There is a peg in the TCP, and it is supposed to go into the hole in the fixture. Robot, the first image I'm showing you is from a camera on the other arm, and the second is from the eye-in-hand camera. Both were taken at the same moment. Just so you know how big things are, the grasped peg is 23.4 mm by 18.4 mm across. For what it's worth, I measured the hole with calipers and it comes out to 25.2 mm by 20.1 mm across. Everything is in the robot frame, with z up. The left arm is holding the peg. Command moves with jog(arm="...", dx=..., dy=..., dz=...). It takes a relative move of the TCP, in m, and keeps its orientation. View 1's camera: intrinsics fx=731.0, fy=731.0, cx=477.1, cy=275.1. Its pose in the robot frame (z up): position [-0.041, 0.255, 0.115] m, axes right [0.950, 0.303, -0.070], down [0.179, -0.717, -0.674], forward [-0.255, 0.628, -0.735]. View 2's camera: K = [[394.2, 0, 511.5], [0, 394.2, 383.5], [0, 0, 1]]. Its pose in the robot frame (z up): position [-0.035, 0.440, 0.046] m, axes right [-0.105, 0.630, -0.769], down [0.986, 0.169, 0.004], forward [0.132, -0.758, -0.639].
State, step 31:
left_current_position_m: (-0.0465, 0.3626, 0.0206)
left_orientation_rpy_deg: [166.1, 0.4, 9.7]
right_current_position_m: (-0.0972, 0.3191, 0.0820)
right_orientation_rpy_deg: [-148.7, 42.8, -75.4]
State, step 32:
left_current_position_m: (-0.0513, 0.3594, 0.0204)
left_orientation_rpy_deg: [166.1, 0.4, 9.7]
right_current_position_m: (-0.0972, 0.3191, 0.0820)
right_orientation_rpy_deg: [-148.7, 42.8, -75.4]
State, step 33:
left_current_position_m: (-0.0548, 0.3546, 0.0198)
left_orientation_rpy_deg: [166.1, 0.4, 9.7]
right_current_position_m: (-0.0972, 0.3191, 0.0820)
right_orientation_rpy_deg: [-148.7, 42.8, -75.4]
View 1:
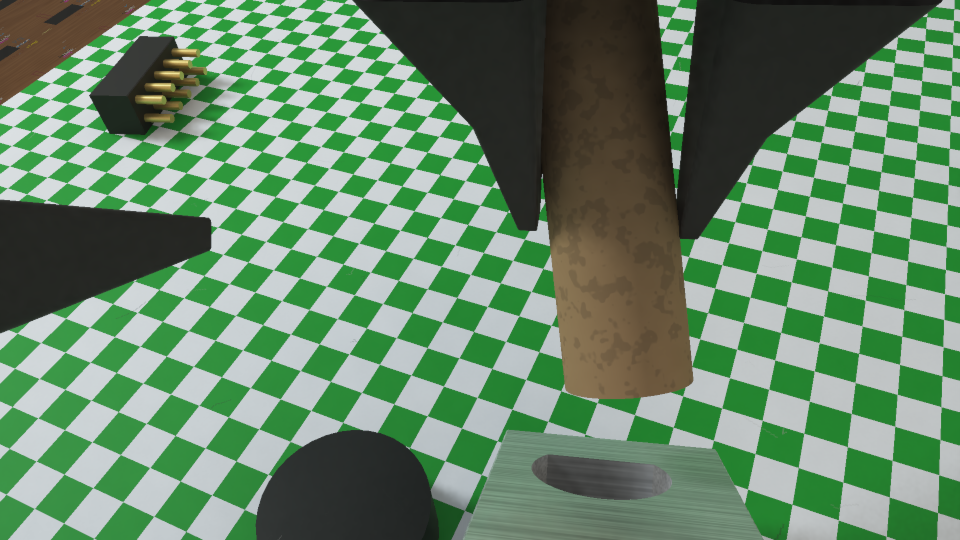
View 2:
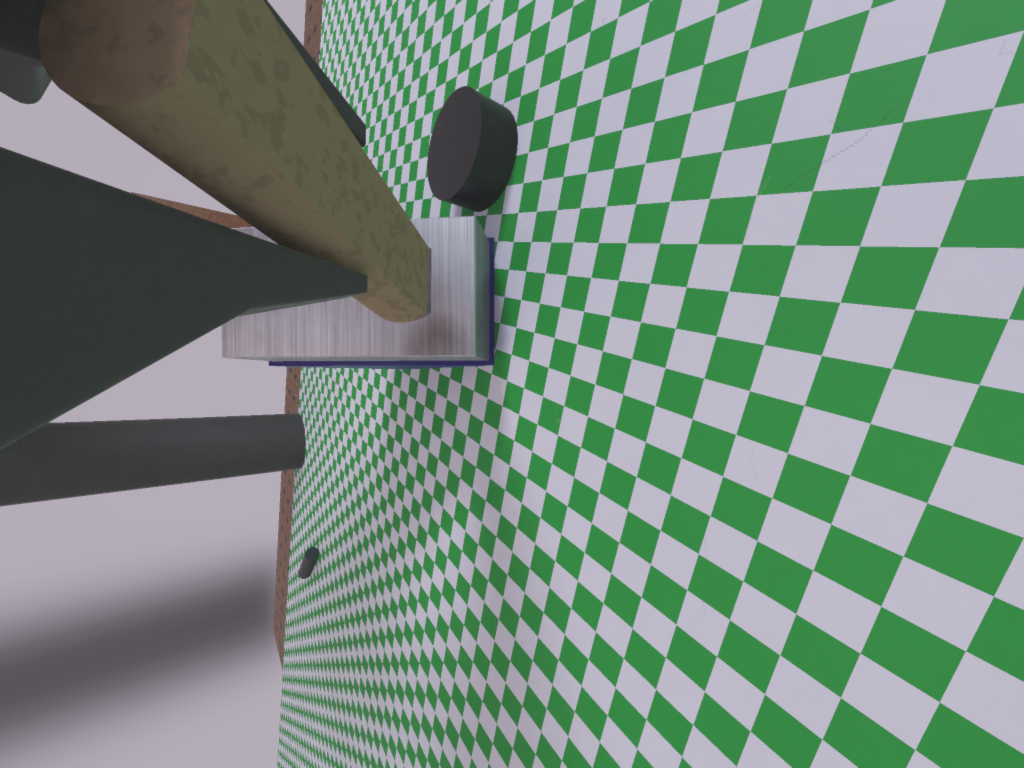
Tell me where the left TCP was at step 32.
(-0.0513, 0.3594, 0.0204)

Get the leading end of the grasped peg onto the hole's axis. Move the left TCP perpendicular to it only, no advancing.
jog(arm="left", dx=-0.0035, dy=-0.0044, dz=0.0035)

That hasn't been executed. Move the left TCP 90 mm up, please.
jog(arm="left", dx=0.0000, dy=0.0000, dz=0.0900)
